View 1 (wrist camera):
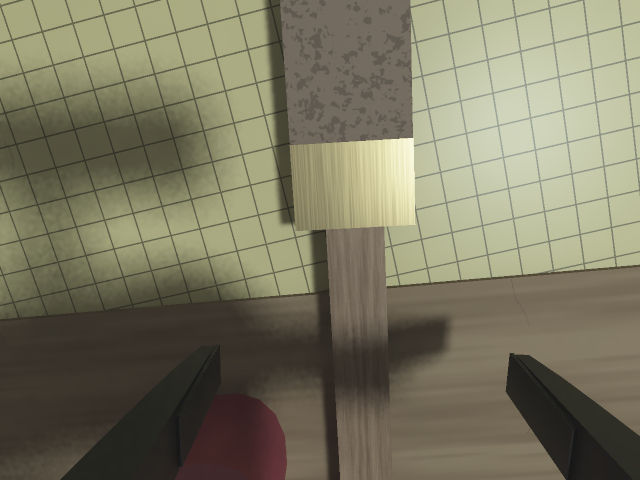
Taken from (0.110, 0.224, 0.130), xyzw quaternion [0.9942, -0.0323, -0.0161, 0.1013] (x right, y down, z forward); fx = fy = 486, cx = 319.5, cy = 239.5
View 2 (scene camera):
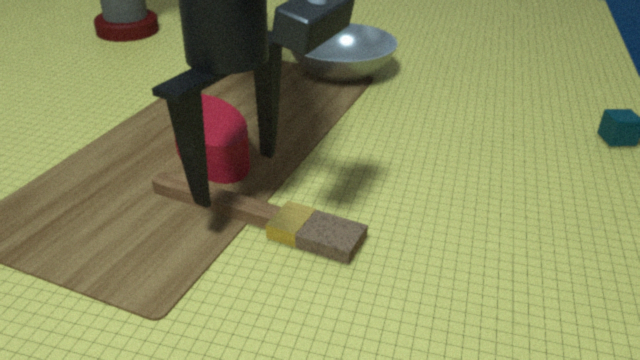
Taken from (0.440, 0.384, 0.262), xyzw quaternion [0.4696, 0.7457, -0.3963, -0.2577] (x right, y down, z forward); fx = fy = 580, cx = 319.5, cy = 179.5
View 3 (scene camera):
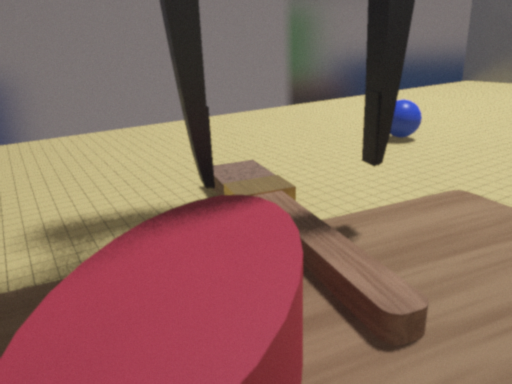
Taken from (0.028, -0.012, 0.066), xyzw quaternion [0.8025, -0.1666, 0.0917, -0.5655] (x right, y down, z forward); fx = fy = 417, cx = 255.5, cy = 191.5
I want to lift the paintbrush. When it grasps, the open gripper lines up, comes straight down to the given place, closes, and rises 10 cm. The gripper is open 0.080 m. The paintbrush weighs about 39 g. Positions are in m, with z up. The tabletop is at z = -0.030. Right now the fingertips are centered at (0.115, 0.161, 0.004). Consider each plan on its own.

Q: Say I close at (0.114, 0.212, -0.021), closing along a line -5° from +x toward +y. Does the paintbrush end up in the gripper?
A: Yes.

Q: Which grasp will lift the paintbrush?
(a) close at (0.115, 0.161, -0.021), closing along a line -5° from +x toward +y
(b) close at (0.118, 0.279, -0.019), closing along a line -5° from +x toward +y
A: (a)

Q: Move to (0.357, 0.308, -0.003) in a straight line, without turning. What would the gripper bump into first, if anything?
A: The ball

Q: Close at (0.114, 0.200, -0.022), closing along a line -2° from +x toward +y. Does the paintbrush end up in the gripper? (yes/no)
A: yes

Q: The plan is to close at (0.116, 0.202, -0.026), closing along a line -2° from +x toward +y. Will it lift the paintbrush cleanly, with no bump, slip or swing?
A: Yes

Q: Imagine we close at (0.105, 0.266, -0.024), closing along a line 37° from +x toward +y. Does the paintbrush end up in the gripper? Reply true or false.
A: false

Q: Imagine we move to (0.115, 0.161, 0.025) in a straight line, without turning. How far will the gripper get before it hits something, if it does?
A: All the way

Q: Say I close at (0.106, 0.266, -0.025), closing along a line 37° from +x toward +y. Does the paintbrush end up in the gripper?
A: No.

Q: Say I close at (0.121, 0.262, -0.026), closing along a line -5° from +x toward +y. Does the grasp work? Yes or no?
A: Yes

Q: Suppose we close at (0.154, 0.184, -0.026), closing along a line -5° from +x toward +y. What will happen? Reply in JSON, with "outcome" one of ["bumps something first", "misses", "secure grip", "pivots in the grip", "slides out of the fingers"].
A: {"outcome": "bumps something first"}

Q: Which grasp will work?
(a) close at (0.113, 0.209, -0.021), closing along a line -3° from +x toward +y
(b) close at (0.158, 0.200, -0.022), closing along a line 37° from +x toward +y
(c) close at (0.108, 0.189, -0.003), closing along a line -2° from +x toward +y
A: (a)

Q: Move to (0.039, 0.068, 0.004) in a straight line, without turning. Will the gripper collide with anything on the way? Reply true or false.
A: true
